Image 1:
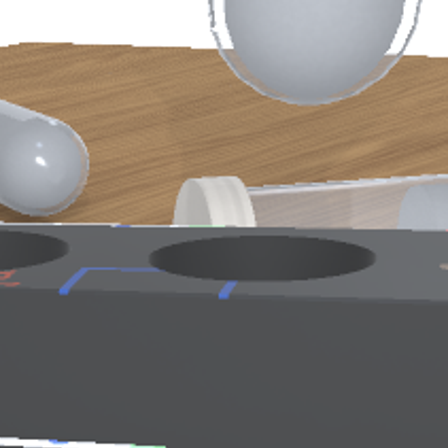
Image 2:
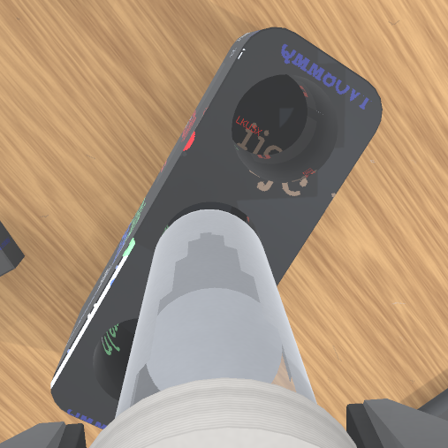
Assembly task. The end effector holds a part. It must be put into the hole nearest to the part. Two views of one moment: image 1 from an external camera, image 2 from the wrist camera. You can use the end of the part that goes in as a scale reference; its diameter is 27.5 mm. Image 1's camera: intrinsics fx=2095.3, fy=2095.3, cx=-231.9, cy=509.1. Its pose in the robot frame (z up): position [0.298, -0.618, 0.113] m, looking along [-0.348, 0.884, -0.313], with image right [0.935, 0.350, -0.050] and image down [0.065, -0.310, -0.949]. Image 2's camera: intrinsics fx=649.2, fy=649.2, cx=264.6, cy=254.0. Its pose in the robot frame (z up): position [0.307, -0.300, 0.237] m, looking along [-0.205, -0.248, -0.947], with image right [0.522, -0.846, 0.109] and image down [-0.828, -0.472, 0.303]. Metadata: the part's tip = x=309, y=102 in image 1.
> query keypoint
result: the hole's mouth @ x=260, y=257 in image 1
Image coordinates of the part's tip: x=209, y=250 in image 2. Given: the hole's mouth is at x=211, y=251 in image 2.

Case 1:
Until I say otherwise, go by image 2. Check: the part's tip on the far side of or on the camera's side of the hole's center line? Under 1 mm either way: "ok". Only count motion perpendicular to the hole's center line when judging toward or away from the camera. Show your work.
Image 2: tip at x=209, y=250, hole at x=211, y=251
Image 1: tip at x=309, y=102, hole at x=260, y=257
Let g be the gap along the axis, d the offset away from image 2's camera, and s the offset to the right in image 2
s ≈ -0.5 mm
In image 2 it looks -0.4 mm out along the axis: 0.3 g + 0.95 d = -0.4
In image 1 it looks 20.5 mm out along the axis: 0.98 g - 0.09 d - 0.18 s = 20.5
Solving: g = 20.2 mm, d = -6.8 mm
So: camera's side
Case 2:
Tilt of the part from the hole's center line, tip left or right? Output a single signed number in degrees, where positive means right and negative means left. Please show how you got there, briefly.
Tip at x=209, y=250
50 mm back along its center line: x=212, y=323
If it were straight, that would be at x=216, y=328
The difference has a component of 2.9 px left
At about 5.29 px/mm, that's 2.9 / 5.29 = 0.5 mm
Its rear end leans asin(0.5 / 50) = 1° that way, so its tip points right
So: 1
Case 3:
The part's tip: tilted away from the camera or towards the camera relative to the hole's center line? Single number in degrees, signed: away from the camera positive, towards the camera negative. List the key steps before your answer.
Tip at x=209, y=250
50 mm back along its center line: x=212, y=323
If it were straight, that would be at x=216, y=328
The difference has a component of 5.5 px towards the camera
At about 4.84 px/mm, that's 5.5 / 4.84 = 1.1 mm
Its rear end leans asin(1.1 / 50) = 1° that way, so its tip points away from the camera
So: 1
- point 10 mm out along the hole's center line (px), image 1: x=262, y=183
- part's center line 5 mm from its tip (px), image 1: x=310, y=64
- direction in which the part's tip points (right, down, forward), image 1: [0.03, 0.95, 0.30]
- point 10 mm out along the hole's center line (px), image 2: x=212, y=262
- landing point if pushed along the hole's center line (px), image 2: x=207, y=229
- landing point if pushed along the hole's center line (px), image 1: x=304, y=251
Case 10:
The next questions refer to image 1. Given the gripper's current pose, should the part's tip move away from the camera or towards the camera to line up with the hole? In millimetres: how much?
towards, 3.7 mm
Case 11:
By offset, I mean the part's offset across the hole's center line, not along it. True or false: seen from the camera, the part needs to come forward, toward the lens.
True
